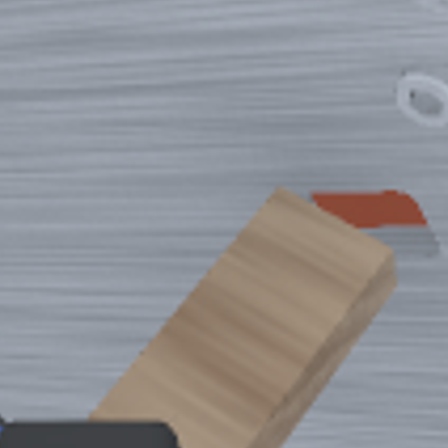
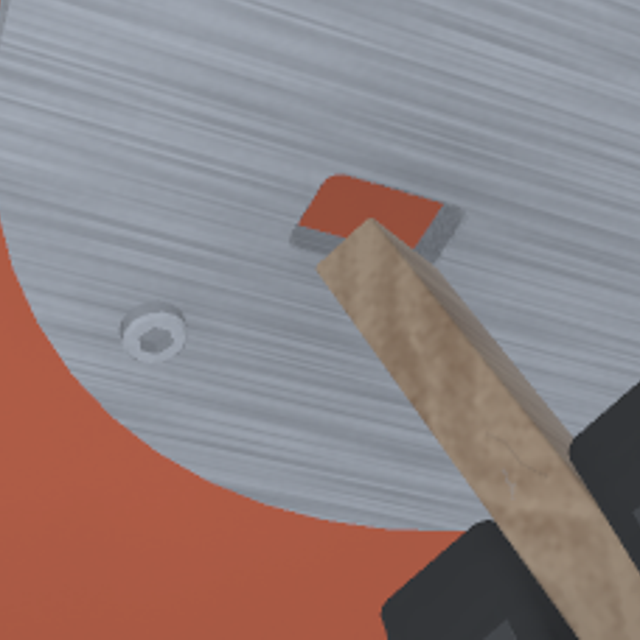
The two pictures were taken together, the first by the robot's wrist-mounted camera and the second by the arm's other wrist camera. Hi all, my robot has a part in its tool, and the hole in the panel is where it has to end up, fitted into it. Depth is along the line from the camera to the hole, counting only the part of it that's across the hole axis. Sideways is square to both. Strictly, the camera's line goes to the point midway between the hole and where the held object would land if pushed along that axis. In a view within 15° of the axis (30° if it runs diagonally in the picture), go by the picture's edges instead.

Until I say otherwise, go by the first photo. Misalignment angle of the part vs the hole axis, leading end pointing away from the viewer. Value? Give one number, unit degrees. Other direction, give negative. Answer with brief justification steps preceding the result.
If it were straight, the part would be seen about 56° from end-on
It's seen about 67° from end-on
Its back end leans 67 - 56 = 11° away from the viewer, so its leading end points toward the viewer
So: -11
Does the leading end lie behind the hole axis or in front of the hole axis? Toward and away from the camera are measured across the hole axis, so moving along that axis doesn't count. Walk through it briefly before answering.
The first photo: leading end at (337, 236), hole at (359, 226)
The second photo: leading end at (378, 269), hole at (378, 229)
Let g be the gap along the axis, d the offset away from the first photo's camera, and s the offset to the right in the first photo
s ≈ -1.2 mm
In the first photo it looks 1.5 mm out along the axis: 0.82 g + 0.57 d = 1.5
In the second photo it looks -1.4 mm across the axis (right is positive): 1.0 d + 0.02 s = -1.4
Solving: g = 2.8 mm, d = -1.4 mm
So: in front
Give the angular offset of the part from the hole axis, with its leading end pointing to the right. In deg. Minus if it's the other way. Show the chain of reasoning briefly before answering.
Leading end at (337, 236)
10 mm back along its center line: (259, 337)
If it were straight, that would be at (282, 340)
The difference has a component of 22.5 px to the left
At about 13.3 px/mm, that's 22.5 / 13.3 = 1.7 mm
Its back end leans asin(1.7 / 10) = 10° that way, so its leading end points to the right
So: +10
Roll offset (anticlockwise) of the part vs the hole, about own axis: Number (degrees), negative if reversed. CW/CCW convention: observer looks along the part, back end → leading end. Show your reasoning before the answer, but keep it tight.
Across its leading end, its midline runs from (280, 205) to (395, 269)
Matched to the hole, that would run from (288, 223) to (388, 250)
So it's rolled about 24° clockwise
So: -24
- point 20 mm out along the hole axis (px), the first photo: (249, 442)
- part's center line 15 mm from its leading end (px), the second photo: (489, 415)
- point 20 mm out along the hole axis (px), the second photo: (471, 418)
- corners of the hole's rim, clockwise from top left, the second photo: (331, 172), (470, 212), (423, 282), (286, 245)
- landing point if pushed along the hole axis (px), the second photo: (367, 247)
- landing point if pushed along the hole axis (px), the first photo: (350, 210)
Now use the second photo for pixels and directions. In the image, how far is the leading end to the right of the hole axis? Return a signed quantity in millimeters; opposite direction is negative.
-1.4
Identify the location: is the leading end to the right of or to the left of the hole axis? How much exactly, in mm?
1.4 mm left
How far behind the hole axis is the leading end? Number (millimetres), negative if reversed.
+1.2
